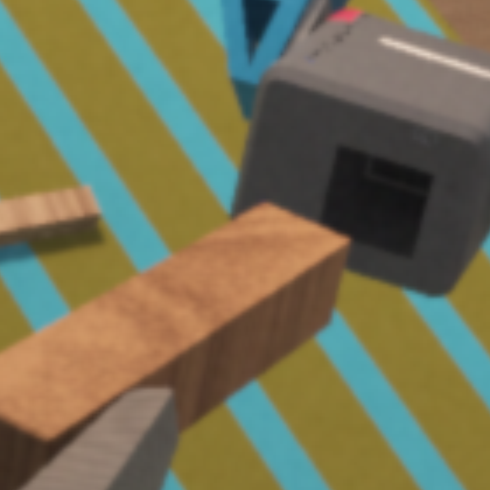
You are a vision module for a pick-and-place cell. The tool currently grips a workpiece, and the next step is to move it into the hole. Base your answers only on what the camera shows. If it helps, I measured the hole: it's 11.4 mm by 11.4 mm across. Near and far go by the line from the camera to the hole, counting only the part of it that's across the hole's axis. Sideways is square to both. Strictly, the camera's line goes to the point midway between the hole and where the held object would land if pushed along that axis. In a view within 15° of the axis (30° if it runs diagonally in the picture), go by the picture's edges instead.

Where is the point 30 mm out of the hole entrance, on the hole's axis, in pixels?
(266, 330)

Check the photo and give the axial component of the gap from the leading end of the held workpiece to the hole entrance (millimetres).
22.2 mm

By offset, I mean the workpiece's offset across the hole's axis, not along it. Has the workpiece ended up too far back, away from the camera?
No

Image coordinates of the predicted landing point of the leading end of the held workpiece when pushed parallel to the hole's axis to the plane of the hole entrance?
(376, 174)

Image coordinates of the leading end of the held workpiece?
(299, 262)

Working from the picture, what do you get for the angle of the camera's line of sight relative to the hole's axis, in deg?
31.7°

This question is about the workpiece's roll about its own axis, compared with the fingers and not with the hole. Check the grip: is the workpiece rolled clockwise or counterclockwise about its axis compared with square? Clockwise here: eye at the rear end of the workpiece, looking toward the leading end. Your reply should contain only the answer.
clockwise

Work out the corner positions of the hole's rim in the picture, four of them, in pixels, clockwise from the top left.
(338, 143), (434, 174), (411, 259), (317, 229)

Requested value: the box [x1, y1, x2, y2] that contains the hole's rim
[317, 143, 434, 259]

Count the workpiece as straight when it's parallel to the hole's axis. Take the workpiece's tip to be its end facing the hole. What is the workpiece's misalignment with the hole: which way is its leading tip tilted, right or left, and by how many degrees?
Right, 10.8 degrees

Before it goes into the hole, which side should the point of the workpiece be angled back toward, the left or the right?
It should be angled back toward the left.
